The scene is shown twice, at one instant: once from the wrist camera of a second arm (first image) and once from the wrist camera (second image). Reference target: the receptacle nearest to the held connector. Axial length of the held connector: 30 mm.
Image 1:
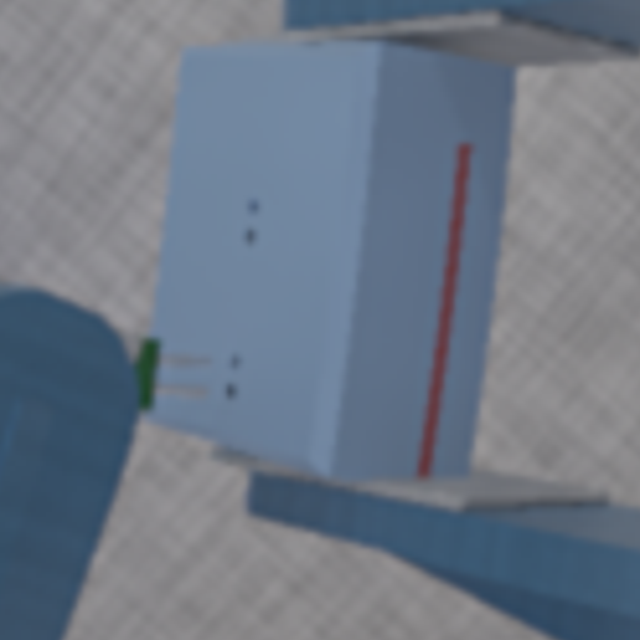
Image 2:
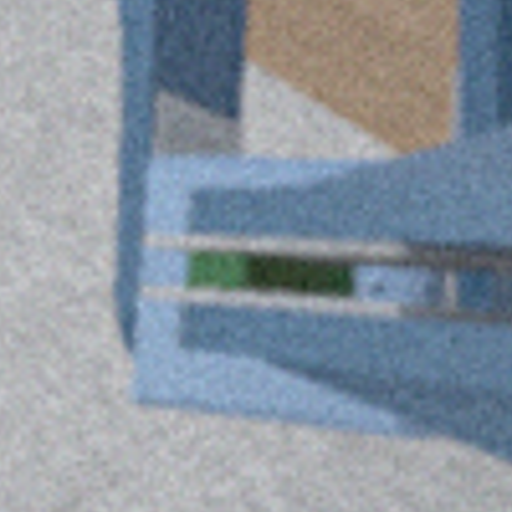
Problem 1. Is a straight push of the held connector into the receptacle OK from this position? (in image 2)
Yes. It's lined up and straight, so slide it straight in.
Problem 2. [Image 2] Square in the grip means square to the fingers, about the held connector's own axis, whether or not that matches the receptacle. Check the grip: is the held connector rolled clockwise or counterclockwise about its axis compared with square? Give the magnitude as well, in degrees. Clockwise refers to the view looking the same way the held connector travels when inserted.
Hard to tell from this view: probably between 4° clockwise and 30° counterclockwise. A closer look or another angle would help.
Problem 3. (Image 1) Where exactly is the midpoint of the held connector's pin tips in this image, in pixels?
(207, 376)
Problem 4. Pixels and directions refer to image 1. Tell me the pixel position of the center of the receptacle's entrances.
(231, 377)
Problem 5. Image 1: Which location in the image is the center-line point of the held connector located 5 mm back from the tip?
(159, 373)
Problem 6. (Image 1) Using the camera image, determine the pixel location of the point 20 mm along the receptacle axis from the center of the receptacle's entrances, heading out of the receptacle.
(33, 366)
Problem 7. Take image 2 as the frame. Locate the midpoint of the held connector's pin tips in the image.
(355, 287)
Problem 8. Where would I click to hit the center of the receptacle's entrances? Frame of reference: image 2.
(366, 289)
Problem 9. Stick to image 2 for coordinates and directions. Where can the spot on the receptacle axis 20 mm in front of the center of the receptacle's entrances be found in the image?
(279, 278)
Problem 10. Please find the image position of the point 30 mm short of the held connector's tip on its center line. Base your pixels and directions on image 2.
(214, 269)
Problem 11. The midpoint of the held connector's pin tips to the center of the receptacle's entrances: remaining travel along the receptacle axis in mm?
3 mm
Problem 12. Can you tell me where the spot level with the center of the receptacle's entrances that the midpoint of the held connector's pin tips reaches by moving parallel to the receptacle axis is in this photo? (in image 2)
(366, 289)
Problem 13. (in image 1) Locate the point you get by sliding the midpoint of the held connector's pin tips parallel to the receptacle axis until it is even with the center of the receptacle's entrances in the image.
(231, 377)
